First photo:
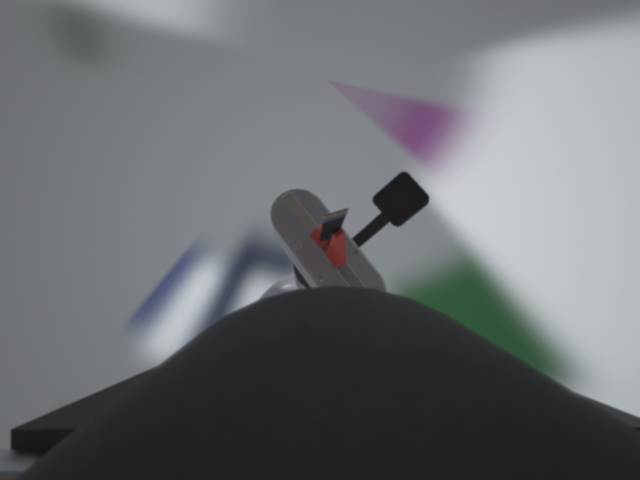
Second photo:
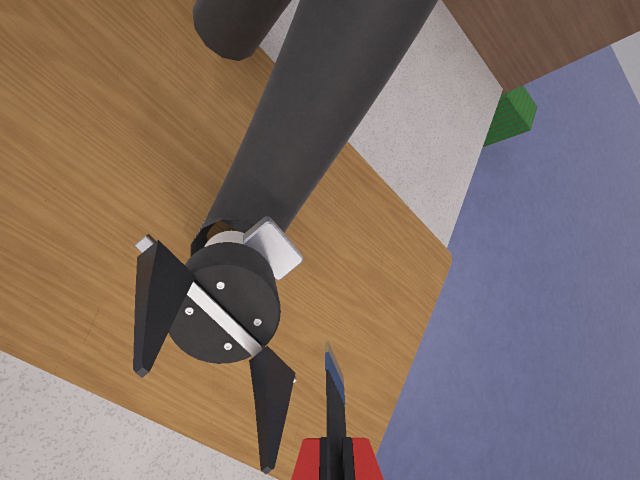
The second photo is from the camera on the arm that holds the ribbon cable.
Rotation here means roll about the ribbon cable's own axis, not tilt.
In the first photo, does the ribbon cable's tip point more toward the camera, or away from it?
Toward
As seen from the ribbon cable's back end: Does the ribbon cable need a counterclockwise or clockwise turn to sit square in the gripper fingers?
Clockwise
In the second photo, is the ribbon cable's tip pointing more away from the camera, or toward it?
Away
